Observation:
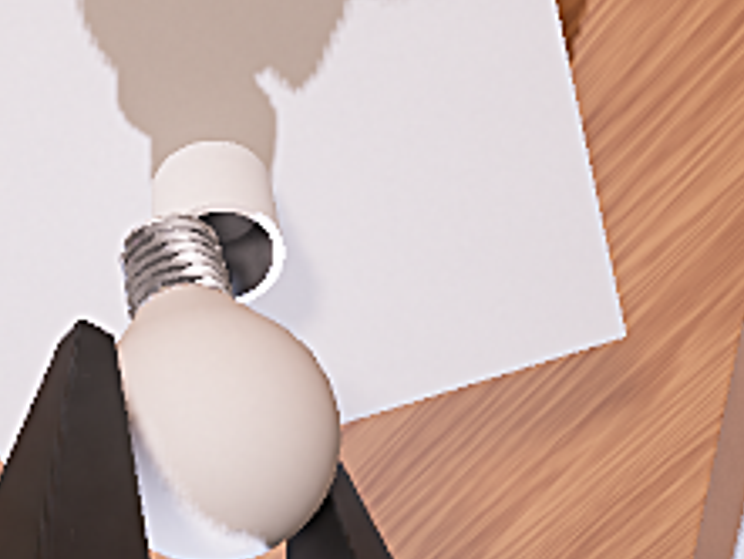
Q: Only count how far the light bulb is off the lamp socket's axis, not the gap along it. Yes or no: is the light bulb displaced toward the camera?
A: Yes

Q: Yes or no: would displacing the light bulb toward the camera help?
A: No

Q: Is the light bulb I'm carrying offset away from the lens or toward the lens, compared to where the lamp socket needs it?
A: It's offset toward the lens.

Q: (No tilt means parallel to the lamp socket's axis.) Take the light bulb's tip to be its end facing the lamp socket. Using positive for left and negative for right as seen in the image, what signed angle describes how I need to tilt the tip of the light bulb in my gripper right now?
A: -6°

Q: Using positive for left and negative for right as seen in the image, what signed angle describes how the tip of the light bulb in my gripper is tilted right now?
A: 6°

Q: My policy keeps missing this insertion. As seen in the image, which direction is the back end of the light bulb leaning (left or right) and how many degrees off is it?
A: Right, 6 degrees

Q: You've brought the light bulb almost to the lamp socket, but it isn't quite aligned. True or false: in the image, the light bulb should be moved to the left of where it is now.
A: False

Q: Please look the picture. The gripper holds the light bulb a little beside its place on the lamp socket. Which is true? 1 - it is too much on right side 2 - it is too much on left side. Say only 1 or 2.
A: 2

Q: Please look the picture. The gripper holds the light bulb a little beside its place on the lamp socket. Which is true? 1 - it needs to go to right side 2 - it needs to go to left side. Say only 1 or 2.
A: 1

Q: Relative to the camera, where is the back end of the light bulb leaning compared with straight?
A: Away from the camera

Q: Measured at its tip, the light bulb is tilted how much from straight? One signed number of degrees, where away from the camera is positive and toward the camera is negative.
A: -9°

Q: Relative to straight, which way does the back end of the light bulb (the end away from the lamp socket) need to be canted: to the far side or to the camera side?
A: Camera side
